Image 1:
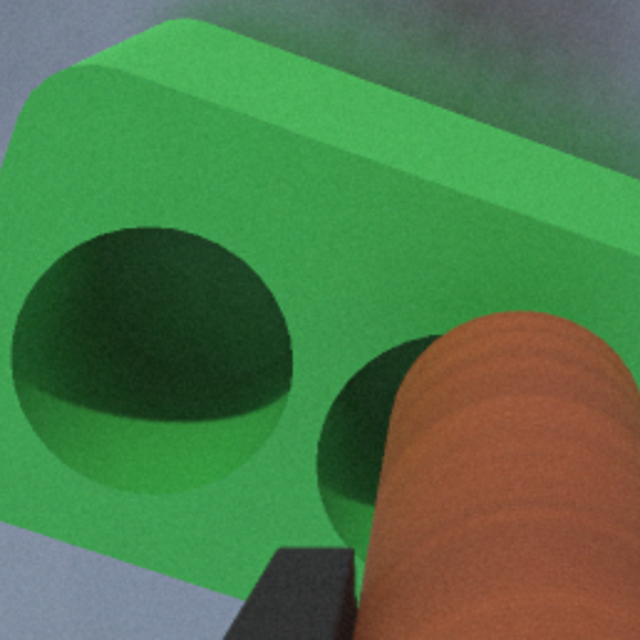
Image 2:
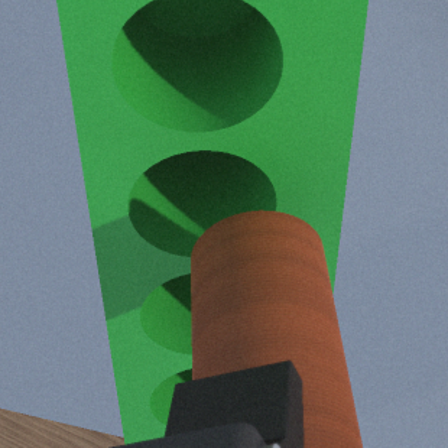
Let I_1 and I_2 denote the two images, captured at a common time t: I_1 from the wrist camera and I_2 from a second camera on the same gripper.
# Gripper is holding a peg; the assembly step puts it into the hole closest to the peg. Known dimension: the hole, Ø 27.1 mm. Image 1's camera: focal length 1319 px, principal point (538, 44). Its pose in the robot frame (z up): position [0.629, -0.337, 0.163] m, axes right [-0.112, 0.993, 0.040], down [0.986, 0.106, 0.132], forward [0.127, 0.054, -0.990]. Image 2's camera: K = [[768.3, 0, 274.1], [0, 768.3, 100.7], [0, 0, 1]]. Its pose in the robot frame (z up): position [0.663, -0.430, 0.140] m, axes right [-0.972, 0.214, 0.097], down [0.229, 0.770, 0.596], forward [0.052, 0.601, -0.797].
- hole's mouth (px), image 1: (453, 465)
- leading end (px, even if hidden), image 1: (518, 425)
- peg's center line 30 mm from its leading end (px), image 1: (528, 605)
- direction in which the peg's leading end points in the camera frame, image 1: [-0.04, -0.13, 0.99]
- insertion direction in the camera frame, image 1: [-0.04, -0.13, 0.99]
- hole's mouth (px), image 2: (202, 207)
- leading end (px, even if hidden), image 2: (256, 249)
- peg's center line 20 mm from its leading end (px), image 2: (266, 345)
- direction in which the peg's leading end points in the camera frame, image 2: [-0.10, -0.60, 0.80]
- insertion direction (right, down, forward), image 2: [-0.10, -0.60, 0.80]
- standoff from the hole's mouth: 8.2 mm
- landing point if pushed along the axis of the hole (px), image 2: (253, 216)
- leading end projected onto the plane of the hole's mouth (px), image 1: (516, 391)
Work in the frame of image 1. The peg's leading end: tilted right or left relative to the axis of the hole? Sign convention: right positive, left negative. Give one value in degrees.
0
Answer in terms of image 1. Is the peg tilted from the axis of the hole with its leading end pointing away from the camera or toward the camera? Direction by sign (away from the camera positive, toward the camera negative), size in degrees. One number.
0
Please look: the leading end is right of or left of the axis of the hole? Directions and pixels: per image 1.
right
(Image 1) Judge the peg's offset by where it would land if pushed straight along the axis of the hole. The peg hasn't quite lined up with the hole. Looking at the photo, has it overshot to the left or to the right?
It has overshot to the right.
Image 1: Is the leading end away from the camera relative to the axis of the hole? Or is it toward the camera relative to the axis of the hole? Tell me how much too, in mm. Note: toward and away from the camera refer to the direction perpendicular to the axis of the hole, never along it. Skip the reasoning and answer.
toward, 7.6 mm
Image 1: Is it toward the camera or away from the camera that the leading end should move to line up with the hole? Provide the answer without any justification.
away
